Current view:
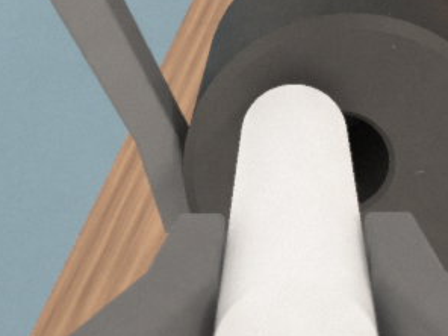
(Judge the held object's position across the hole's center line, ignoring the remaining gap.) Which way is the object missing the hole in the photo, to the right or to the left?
It's missing it to the left.

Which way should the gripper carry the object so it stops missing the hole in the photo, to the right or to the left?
It should carry it to the right.

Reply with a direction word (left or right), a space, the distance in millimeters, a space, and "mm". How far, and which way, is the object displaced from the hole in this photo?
left 7.1 mm

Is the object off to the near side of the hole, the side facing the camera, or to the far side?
near

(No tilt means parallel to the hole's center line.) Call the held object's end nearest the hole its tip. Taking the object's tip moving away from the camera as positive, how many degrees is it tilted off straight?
4.6°
